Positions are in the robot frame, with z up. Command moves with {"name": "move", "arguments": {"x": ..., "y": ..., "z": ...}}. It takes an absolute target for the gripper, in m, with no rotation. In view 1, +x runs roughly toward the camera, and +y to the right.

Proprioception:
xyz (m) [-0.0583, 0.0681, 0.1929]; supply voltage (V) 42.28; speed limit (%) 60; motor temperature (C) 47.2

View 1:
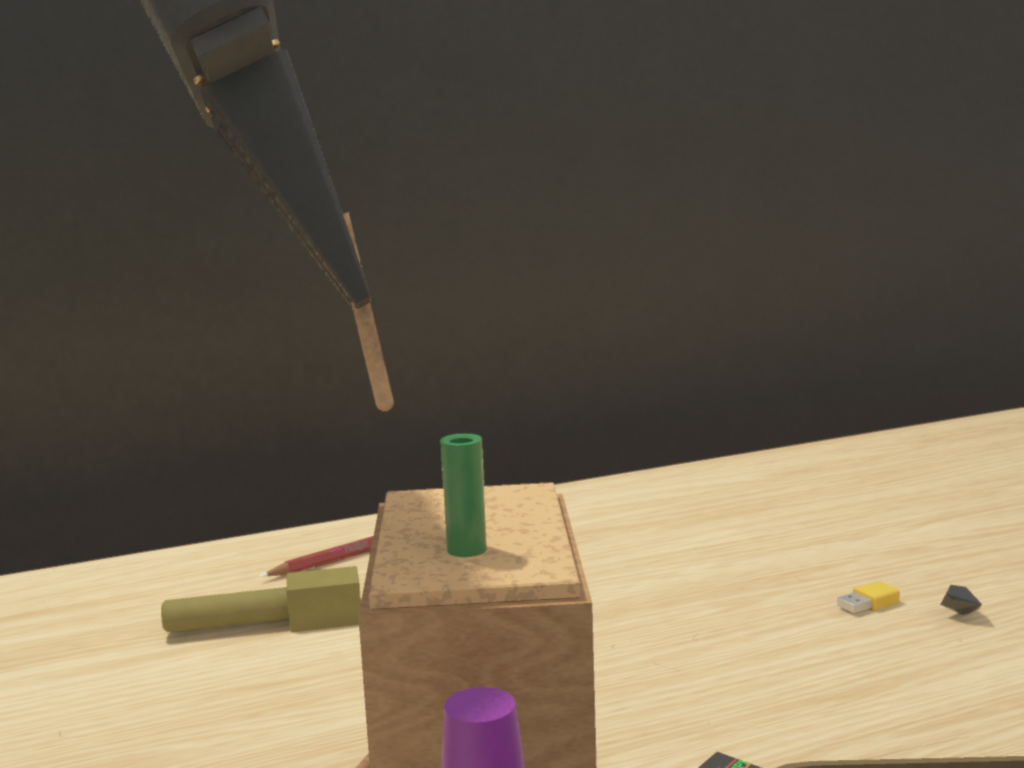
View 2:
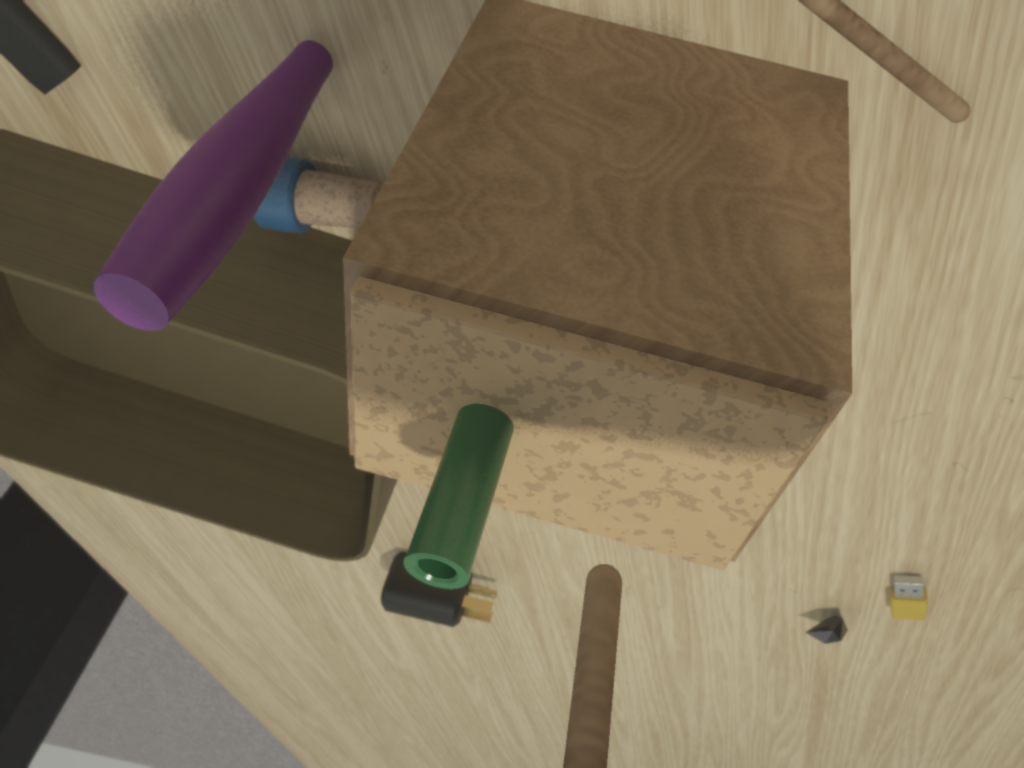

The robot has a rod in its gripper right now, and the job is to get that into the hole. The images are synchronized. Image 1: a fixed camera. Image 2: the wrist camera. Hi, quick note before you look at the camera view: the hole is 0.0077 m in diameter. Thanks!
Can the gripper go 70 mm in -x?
{"name": "move", "arguments": {"x": -0.1283, "y": 0.0681, "z": 0.1929}}

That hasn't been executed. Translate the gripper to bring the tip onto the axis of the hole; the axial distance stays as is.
{"name": "move", "arguments": {"x": -0.0296, "y": 0.0923, "z": 0.1929}}

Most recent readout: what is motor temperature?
47.2 C
